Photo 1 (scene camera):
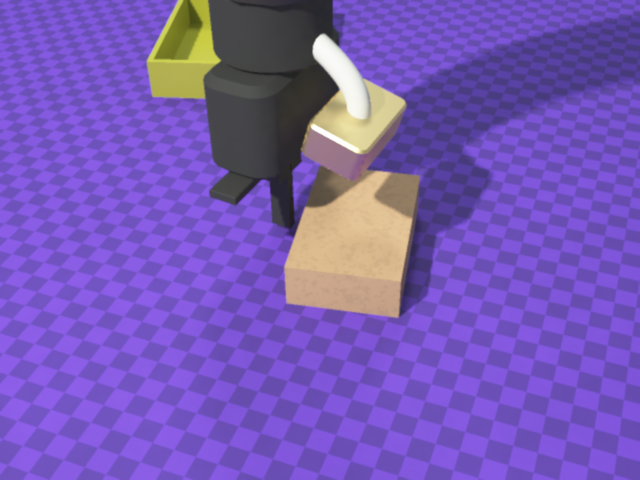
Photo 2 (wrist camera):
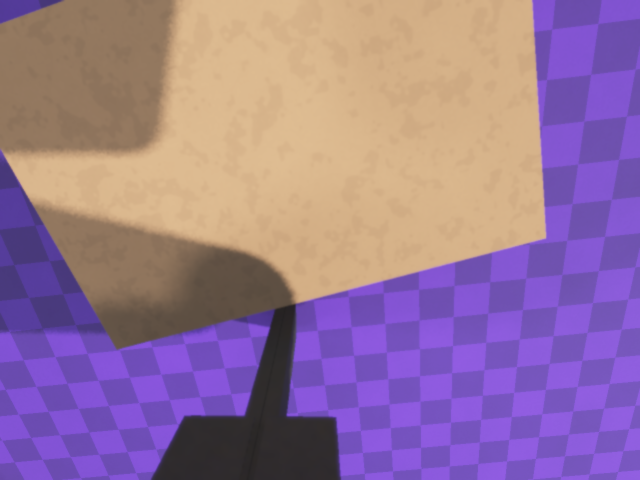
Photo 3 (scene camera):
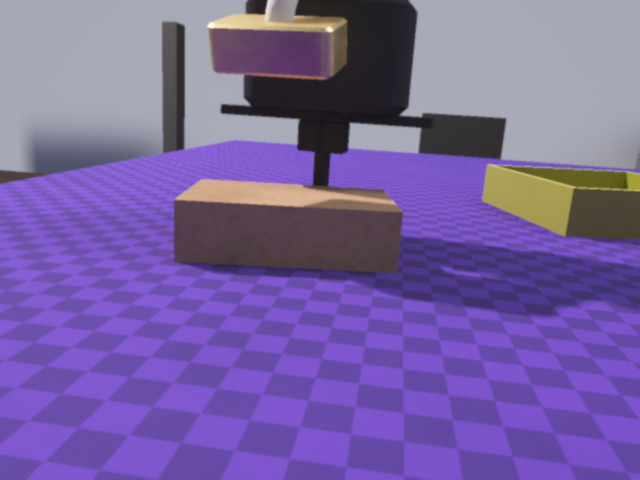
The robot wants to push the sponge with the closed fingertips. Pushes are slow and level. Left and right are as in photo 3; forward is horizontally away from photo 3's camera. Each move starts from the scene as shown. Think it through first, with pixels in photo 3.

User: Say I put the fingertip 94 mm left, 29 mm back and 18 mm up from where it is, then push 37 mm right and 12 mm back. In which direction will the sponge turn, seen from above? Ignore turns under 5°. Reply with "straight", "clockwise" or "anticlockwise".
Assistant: Center of mass: [290, 221]
Path: [157, 192] to [217, 200]
Looking along the push, its line passes 1 mm right of the center of mass.
That leaves almost no lever to turn it.
Answer: straight

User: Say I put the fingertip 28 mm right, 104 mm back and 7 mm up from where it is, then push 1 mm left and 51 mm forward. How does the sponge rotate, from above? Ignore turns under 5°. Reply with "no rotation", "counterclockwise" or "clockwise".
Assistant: Center of mass: [290, 221]
Path: [380, 258] to [368, 232]
Looking along the push, its line passes 43 mm right of the center of mass.
Pushing on the right turns it counterclockwise.
Answer: counterclockwise

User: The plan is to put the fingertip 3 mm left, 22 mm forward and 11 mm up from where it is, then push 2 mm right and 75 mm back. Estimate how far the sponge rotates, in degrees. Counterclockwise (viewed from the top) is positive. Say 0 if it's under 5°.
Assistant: Center of mass: [290, 221]
Path: [314, 198] to [316, 222]
Looking along the push, its line passes 14 mm left of the center of mass.
Pushing on the left turns it clockwise.
Answer: -24

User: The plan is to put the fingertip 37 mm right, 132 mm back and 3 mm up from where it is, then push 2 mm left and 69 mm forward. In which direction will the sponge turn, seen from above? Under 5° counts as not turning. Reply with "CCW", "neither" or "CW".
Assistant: Center of mass: [290, 221]
Path: [409, 289] to [385, 246]
Looking along the push, its line passes 51 mm right of the center of mass.
Pushing on the right turns it counterclockwise.
Answer: CCW

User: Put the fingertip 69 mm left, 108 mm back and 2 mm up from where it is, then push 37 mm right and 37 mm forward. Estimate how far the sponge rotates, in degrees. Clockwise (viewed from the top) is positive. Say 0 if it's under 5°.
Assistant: Center of mass: [290, 221]
Path: [163, 259] to [256, 243]
Looking along the push, its line passes 1 mm right of the center of mass.
The fingertip meets that side 46° from head-on, so it slides along it, and the force ends up left of the center of mass.
That turns it clockwise.
Answer: 15

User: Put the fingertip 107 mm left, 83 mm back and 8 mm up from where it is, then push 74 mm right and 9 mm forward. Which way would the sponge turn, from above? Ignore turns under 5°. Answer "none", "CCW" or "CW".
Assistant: Center of mass: [290, 221]
Path: [99, 228] to [254, 233]
Looking along the push, its line passes 18 mm right of the center of mass.
Pushing on the right turns it counterclockwise.
Answer: CCW

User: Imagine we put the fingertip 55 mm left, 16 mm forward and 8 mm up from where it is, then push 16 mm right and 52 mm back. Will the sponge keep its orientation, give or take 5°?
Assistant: Center of mass: [290, 221]
Path: [236, 200] to [250, 217]
Looking along the push, its line passes 18 mm right of the center of mass.
Pushing on the right turns it counterclockwise.
Answer: No
